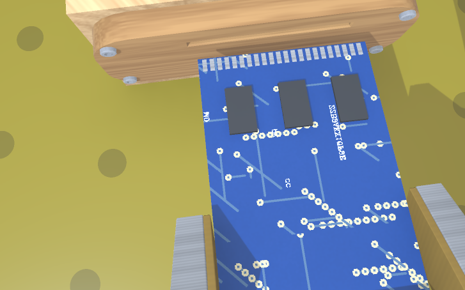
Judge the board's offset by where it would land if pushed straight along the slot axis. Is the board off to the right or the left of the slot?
It's off to the right.
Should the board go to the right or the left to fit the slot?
It should go to the left.
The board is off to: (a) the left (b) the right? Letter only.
b
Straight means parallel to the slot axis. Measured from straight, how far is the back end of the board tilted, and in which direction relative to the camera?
9°, toward the camera
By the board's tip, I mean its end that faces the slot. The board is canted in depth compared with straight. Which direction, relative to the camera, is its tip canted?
Away from the camera
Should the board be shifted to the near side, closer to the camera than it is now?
No
